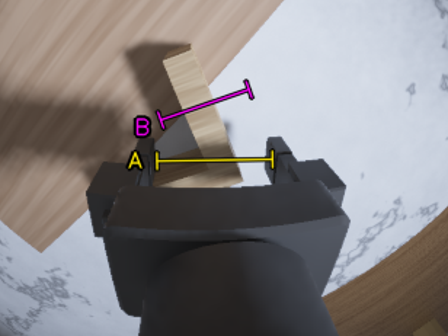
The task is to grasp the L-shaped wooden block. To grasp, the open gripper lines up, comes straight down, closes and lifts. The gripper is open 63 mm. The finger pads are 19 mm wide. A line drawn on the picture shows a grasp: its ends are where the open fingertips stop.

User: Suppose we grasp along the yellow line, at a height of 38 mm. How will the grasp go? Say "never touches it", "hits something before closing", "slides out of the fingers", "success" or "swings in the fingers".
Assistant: never touches it
